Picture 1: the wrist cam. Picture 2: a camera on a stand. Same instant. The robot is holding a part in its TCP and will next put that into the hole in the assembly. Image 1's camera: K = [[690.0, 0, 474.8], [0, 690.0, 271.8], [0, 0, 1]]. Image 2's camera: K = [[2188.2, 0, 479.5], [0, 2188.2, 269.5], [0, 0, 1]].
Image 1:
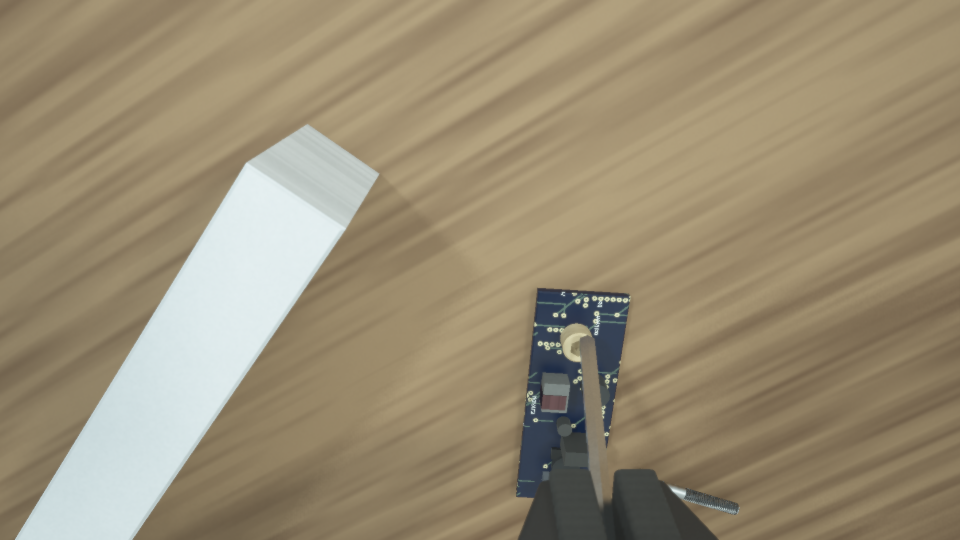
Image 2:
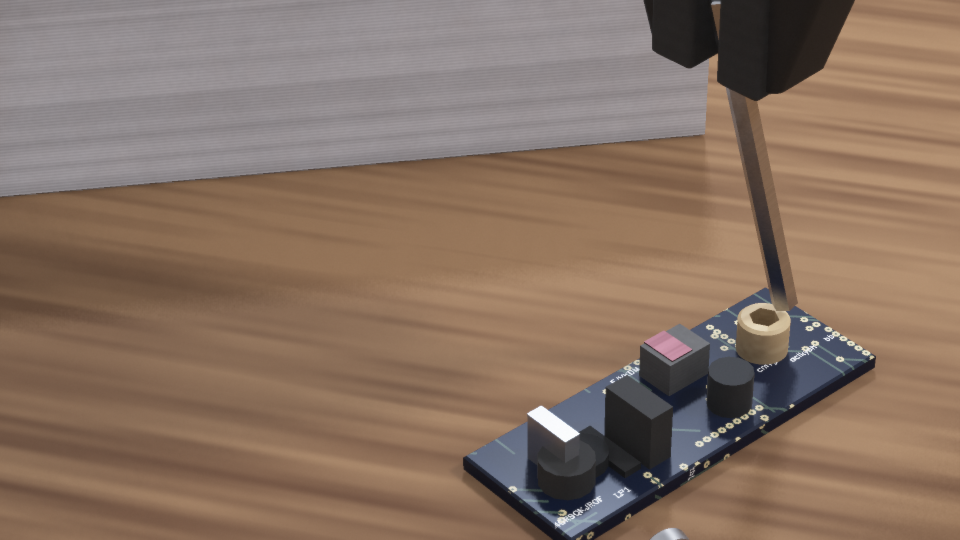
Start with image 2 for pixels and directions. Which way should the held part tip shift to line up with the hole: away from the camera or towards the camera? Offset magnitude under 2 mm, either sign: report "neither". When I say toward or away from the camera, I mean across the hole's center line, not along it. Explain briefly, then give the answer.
Image 2: tip at (785, 303), hole at (764, 317)
Image 1: tip at (586, 340), hole at (579, 348)
Let g be the gap along the axis, d the offset away from image 2's camera, and s the offset to the right in image 2
s ≈ 2.5 mm
In image 2 it looks 1.9 mm out along the axis: 0.8 g + 0.61 d = 1.9
In image 1 it looks -1.1 mm out along the axis: 0.47 g - 0.84 d - 0.28 s = -1.1
Solving: g = 1.4 mm, d = 1.3 mm
Answer: neither

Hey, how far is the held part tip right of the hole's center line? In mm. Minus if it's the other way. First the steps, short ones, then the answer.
Tip at (785, 303), hole at (764, 317)
Gap along the axis ≈ 1.5 mm
Pushed straight in, it lands at (784, 312)
Its miss has a component of 19.6 px right
Scale that way ≈ 7.78 px/mm
Offset = 19.6 / 7.78 = 2.5 mm
Answer: 2.5

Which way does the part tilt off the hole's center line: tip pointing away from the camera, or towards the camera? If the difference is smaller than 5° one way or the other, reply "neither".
Away
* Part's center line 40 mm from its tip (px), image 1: (601, 500)
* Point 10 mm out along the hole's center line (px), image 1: (586, 371)
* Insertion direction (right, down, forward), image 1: [0.00, -0.35, 0.94]
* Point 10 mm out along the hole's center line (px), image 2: (769, 254)
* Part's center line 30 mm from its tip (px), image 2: (748, 128)
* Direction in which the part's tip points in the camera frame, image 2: [0.24, 0.71, 0.66]
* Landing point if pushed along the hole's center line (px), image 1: (585, 337)

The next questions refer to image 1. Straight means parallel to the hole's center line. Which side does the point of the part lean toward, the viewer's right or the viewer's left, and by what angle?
The viewer's right, 9°

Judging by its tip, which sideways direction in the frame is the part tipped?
Right

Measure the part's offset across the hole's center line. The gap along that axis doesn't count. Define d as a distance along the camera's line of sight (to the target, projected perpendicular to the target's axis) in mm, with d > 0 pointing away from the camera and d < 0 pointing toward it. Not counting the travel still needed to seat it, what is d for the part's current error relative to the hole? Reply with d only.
-2.0

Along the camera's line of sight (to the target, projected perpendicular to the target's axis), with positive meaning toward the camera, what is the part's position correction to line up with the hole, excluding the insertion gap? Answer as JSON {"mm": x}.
{"mm": -2.0}
